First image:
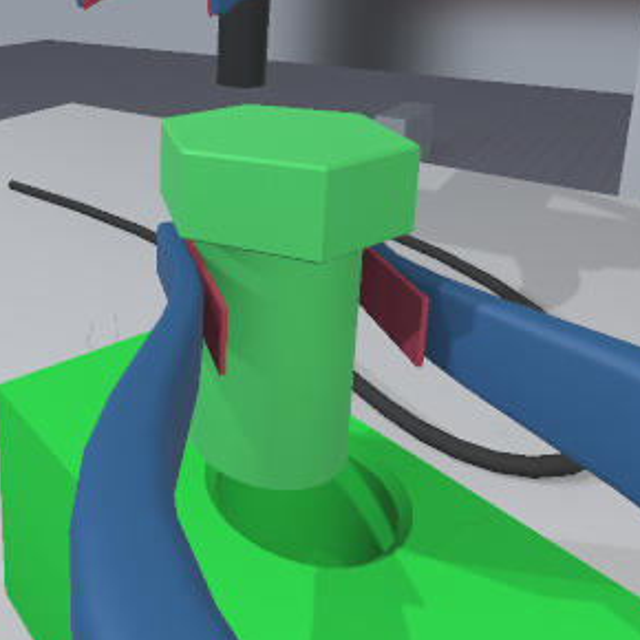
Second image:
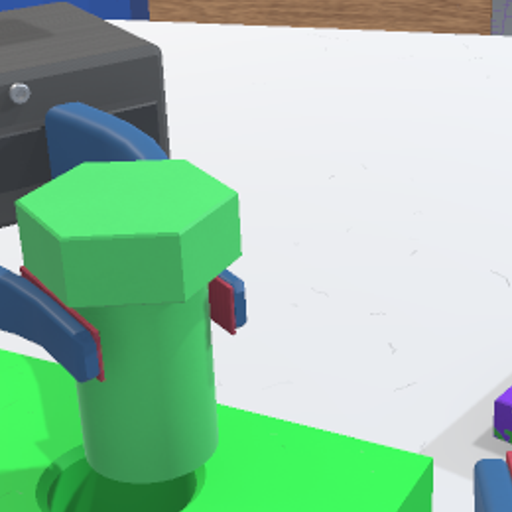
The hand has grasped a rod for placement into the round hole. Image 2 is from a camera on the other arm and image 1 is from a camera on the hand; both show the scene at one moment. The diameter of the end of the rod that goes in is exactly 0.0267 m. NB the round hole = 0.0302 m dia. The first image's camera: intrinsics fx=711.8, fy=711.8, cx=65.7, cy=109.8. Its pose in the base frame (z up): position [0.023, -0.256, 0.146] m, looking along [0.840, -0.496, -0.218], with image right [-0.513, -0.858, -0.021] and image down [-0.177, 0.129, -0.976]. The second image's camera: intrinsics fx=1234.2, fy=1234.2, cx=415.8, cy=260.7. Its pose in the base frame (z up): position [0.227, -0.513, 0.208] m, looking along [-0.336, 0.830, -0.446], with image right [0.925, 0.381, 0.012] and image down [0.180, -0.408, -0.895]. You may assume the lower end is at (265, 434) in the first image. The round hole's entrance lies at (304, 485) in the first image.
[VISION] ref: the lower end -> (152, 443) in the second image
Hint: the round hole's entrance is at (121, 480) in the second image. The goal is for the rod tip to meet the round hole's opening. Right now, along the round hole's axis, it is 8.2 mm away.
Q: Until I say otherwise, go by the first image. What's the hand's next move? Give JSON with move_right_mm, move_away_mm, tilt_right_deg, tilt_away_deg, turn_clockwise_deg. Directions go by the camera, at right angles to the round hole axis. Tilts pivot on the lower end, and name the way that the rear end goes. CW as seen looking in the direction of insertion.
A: {"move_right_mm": 6.8, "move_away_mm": -0.6, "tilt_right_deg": 0, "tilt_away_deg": 0, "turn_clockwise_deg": 0}
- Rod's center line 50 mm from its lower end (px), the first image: (278, 160)
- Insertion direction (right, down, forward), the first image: [0.02, 0.98, 0.22]
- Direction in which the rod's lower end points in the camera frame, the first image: [0.02, 0.98, 0.22]
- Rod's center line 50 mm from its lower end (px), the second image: (130, 220)
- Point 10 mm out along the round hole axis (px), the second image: (117, 440)
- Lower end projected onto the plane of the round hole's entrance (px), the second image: (155, 476)
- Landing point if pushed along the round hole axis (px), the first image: (264, 474)
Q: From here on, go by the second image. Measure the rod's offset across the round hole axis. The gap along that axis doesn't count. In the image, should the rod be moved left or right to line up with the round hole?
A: Left
